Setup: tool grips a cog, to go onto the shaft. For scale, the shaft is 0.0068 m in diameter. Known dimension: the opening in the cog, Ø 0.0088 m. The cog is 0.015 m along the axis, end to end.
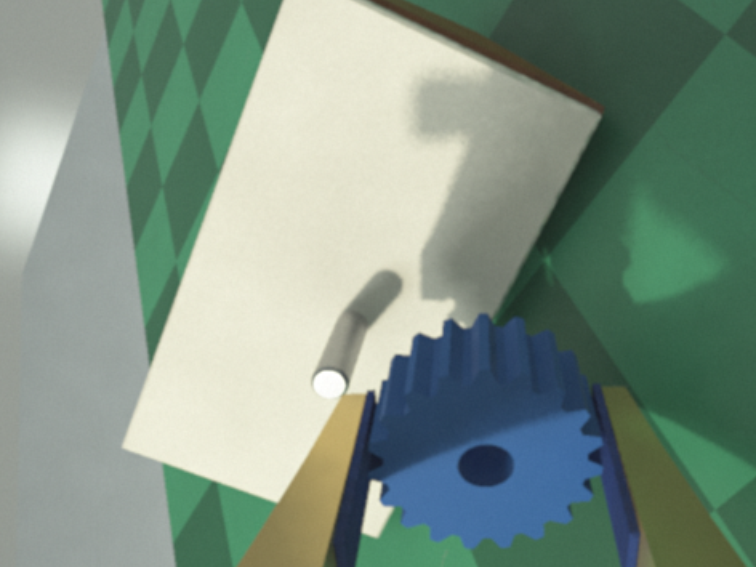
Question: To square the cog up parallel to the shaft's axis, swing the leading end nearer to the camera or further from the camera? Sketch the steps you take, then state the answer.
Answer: Leading end at (484, 401)
10 mm back along its center line: (485, 443)
If it were straight, that would be at (485, 438)
The difference has a component of 5.2 px further from the camera
At about 5.28 px/mm, that's 5.2 / 5.28 = 1.0 mm
Its tail end leans asin(1.0 / 10) = 6° that way, so its leading end points nearer to the camera
Answer: further
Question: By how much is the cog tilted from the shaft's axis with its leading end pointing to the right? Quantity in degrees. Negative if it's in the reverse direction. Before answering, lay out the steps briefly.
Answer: Leading end at (484, 401)
10 mm back along its center line: (485, 443)
If it were straight, that would be at (485, 438)
The difference has a component of 1.7 px to the right
At about 6.19 px/mm, that's 1.7 / 6.19 = 0.3 mm
Its tail end leans asin(0.3 / 10) = 2° that way, so its leading end points to the left
Answer: -2
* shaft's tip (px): (329, 384)
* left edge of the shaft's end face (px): (314, 382)
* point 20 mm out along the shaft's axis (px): (300, 460)
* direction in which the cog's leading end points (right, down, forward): [-0.02, -0.41, 0.91]
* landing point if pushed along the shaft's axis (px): (484, 391)
